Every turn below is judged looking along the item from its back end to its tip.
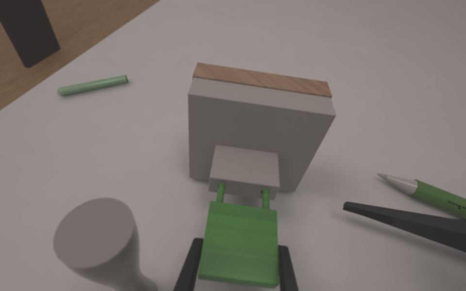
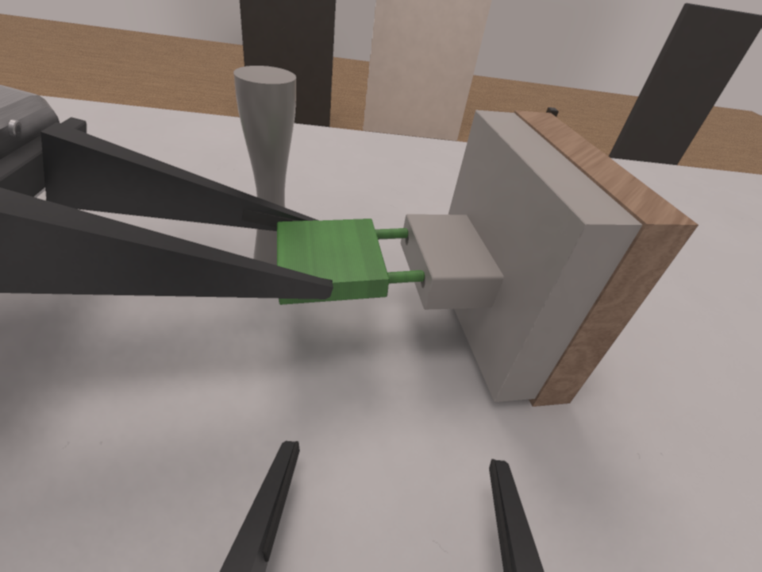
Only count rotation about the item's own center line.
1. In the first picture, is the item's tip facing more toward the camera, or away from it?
away
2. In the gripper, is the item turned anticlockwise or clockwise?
clockwise
